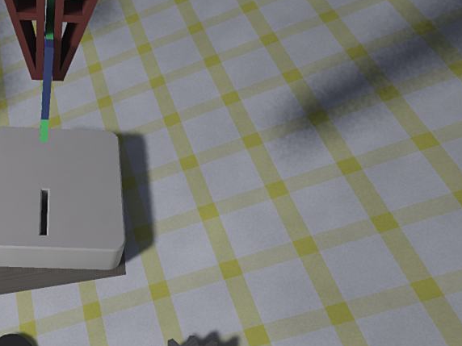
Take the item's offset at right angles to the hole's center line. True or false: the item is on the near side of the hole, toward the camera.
True

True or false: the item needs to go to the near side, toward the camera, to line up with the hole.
False

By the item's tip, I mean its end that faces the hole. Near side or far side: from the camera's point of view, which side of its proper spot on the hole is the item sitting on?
Near side

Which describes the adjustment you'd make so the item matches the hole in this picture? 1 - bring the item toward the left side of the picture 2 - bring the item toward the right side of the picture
2
